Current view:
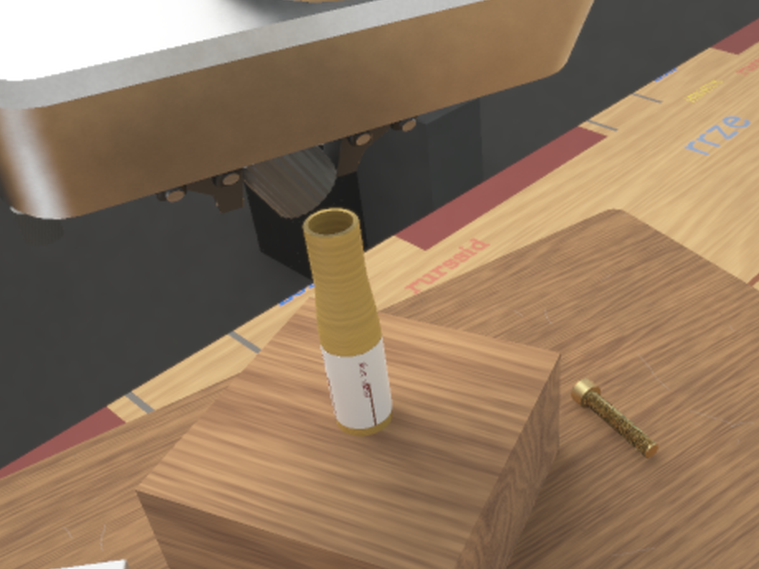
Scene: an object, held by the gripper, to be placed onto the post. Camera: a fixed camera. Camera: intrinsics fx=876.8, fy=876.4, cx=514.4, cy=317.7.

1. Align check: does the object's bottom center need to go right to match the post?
Yes

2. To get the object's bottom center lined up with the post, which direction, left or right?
Right

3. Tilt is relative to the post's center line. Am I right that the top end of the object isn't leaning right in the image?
Yes

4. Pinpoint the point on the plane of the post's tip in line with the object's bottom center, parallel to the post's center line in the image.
[313, 228]

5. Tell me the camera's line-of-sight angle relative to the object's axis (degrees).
58°

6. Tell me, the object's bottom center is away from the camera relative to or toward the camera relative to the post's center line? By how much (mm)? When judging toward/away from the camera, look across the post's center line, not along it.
Toward, 2 mm

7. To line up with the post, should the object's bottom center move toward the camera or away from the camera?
Away

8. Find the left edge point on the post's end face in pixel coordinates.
[302, 226]

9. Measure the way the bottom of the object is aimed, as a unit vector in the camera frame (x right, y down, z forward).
[0.45, 0.51, 0.73]

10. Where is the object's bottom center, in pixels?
[306, 188]

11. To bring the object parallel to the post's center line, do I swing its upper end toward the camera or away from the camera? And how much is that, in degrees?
Away, 9°

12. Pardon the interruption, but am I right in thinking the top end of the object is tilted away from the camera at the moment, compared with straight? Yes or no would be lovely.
No

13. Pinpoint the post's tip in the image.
[330, 222]
